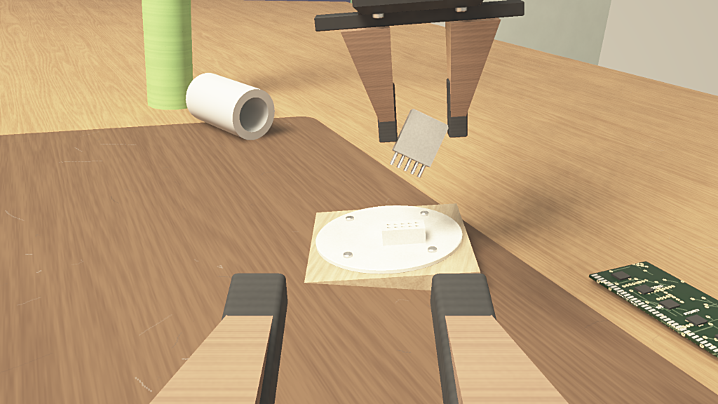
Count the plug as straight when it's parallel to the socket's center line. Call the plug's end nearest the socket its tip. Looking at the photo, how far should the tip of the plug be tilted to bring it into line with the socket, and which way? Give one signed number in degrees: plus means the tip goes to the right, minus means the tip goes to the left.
28°
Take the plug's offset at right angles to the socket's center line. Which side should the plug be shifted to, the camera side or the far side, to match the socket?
The far side, 10.7 mm.
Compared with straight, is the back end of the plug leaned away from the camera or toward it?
Away from the camera
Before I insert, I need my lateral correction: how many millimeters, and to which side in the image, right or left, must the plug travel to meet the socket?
2.4 mm, left
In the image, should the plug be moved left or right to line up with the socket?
Left
